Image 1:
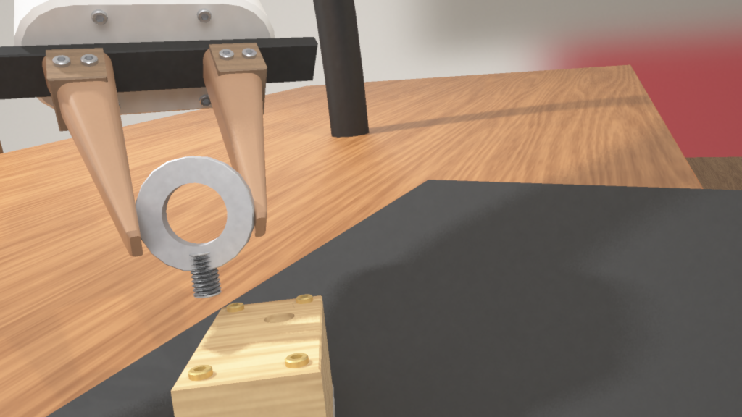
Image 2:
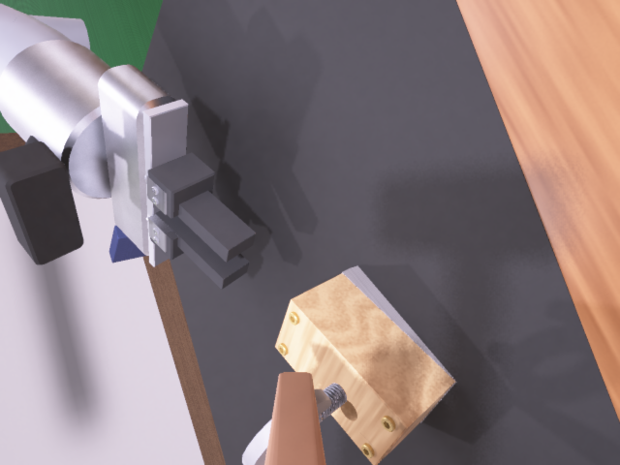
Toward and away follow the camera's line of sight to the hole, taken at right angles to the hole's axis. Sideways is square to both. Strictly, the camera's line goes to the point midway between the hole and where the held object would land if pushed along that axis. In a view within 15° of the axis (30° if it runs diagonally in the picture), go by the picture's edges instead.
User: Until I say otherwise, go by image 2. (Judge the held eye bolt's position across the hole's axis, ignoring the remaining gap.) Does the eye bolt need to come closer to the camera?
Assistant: No.

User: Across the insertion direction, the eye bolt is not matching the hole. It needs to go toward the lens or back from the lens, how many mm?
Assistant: Back from the lens, 17.9 mm.

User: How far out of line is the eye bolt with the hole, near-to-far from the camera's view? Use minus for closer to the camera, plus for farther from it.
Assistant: -17.9 mm

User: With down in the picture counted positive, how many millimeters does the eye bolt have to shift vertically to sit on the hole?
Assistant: 6.8 mm

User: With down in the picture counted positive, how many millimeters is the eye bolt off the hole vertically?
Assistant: -6.8 mm
